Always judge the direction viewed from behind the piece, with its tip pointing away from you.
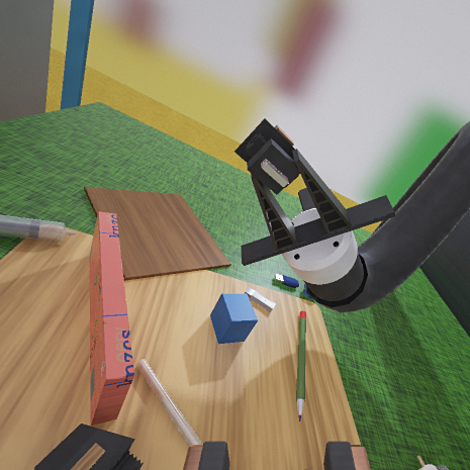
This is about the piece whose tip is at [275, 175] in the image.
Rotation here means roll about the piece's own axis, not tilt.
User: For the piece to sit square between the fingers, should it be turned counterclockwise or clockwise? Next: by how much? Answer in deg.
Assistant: Counterclockwise, 20.7 deg
